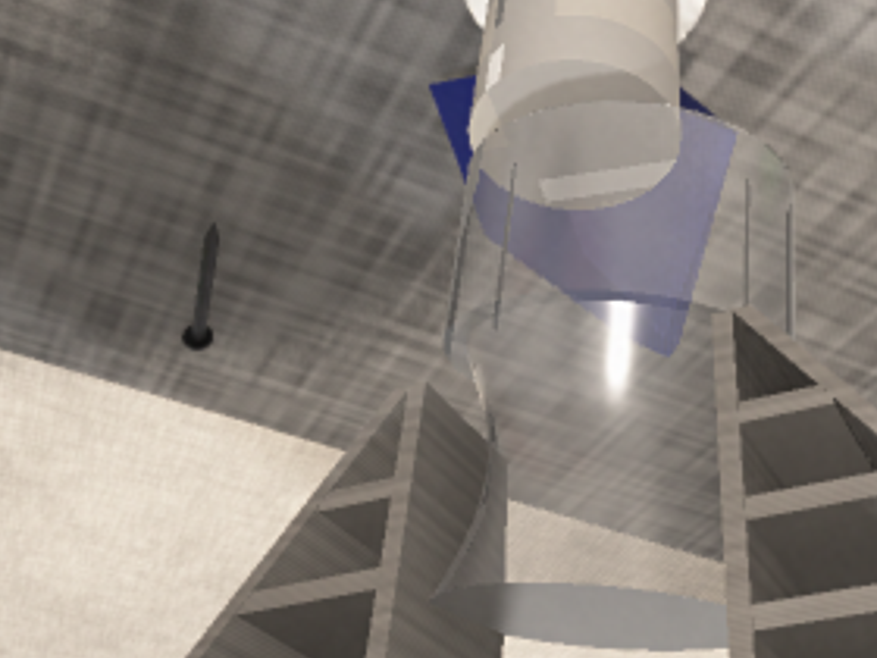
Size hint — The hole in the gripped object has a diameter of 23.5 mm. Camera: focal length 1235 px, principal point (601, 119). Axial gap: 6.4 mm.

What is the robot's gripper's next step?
Swing the gripped object's back end 2 degrees right and 14 degrees towards the camera, pivoting on its leading end. Shift the gripped object 5.8 mm left. Then guide it straight on.
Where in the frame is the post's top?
(574, 139)
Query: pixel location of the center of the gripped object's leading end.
(630, 186)
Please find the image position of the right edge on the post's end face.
(680, 143)
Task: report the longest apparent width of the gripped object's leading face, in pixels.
324
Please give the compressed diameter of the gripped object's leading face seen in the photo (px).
157
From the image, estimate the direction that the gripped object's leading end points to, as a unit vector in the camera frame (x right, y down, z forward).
[0.07, -0.85, 0.53]
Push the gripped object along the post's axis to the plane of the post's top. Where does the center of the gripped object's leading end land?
(631, 141)
